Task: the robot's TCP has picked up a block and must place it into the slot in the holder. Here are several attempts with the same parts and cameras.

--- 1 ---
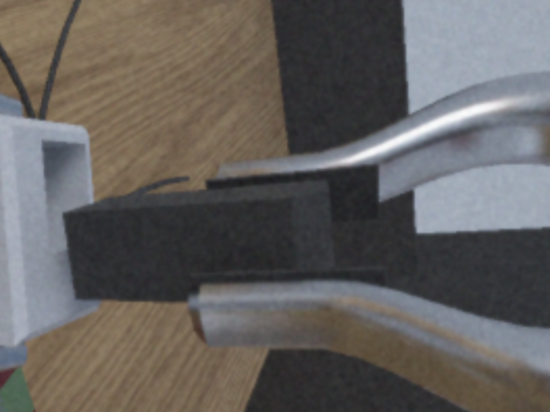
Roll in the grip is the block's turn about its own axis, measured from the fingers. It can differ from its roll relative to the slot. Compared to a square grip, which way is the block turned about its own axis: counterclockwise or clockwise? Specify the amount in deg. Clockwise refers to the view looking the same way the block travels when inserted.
32° clockwise
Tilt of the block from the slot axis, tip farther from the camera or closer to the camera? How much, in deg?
11° farther
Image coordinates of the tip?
(90, 246)
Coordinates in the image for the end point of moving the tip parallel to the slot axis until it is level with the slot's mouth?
(70, 247)

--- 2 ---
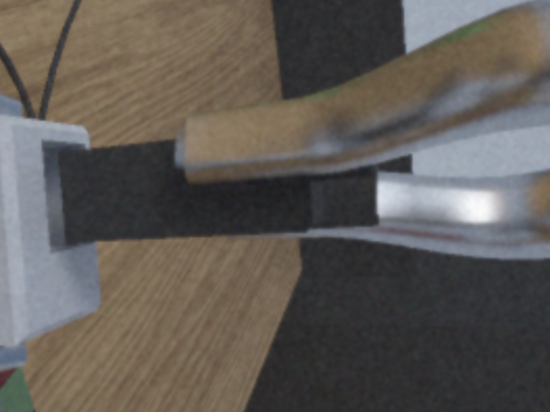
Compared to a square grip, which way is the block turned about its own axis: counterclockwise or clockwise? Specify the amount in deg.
25° counterclockwise
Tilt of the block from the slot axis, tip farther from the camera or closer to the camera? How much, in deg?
1° farther
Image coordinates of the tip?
(78, 194)
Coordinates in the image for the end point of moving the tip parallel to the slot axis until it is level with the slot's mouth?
(64, 195)

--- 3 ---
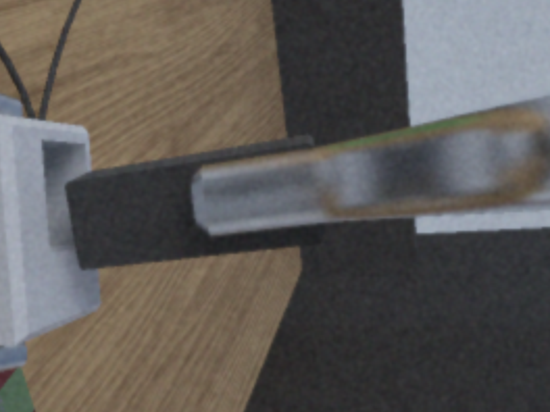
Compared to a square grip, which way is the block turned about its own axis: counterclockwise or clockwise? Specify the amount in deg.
8° counterclockwise
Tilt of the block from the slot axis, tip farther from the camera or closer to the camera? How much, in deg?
5° closer
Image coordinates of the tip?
(82, 219)
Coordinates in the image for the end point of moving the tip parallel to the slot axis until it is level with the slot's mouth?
(69, 220)

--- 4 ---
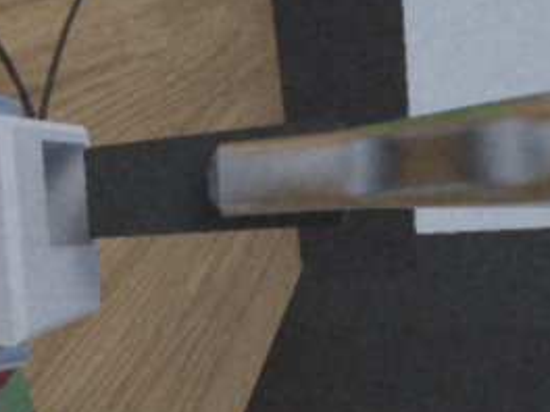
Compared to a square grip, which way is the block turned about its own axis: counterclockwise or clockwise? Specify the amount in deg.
0°
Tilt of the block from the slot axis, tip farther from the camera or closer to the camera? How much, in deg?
0°
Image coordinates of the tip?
(101, 192)
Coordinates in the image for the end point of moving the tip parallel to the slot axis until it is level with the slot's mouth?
(68, 195)

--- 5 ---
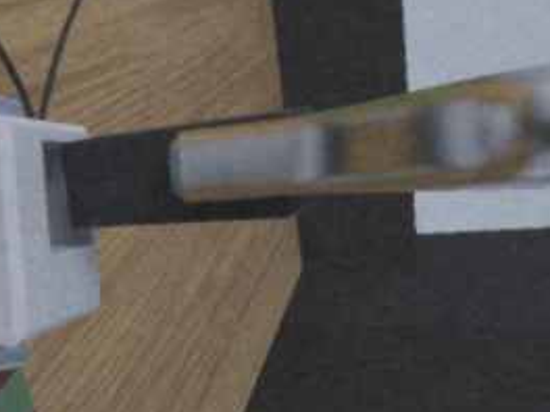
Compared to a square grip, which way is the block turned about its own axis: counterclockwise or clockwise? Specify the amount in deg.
7° counterclockwise
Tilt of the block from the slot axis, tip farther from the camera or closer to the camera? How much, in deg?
10° farther
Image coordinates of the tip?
(86, 180)
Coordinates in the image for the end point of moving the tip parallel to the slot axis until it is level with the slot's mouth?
(79, 181)

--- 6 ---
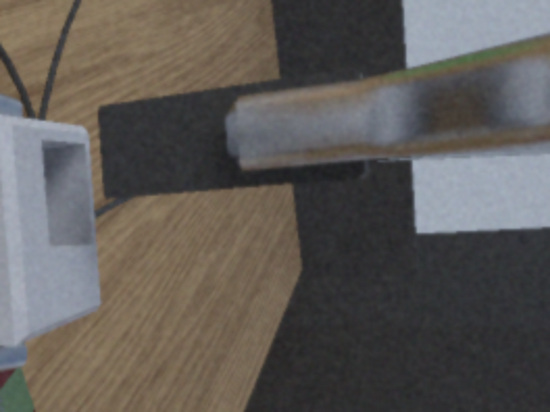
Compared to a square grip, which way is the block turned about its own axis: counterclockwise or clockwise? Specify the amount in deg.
0°
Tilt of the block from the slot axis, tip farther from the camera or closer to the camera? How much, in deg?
0°
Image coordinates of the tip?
(115, 154)
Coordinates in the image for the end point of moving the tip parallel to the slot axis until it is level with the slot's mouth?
(66, 159)

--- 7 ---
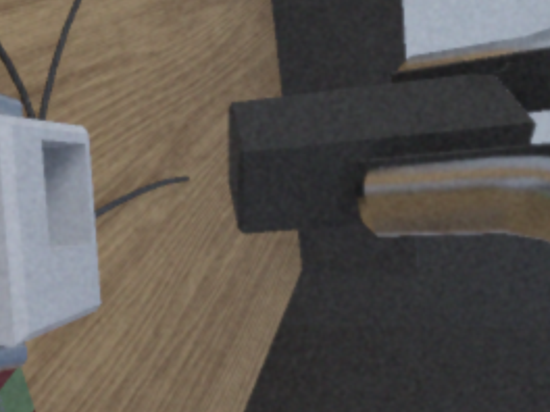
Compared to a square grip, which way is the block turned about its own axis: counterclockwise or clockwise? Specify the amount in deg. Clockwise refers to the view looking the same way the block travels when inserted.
7° clockwise
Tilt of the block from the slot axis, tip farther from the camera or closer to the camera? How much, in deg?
17° closer
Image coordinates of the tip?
(232, 168)
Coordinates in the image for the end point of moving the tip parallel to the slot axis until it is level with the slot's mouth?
(67, 184)

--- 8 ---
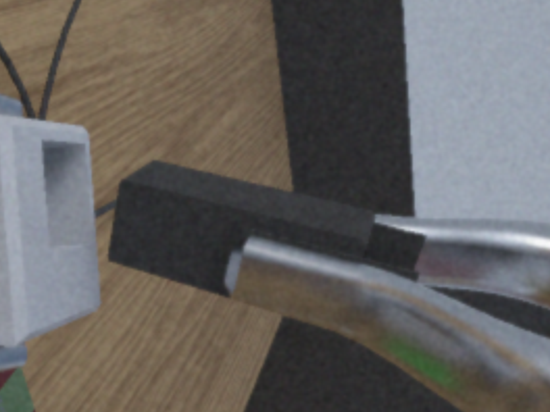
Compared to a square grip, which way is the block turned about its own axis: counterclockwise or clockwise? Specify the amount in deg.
2° clockwise
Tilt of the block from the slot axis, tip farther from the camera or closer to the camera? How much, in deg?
1° closer
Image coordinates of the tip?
(128, 208)
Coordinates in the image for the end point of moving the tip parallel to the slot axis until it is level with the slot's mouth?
(80, 212)
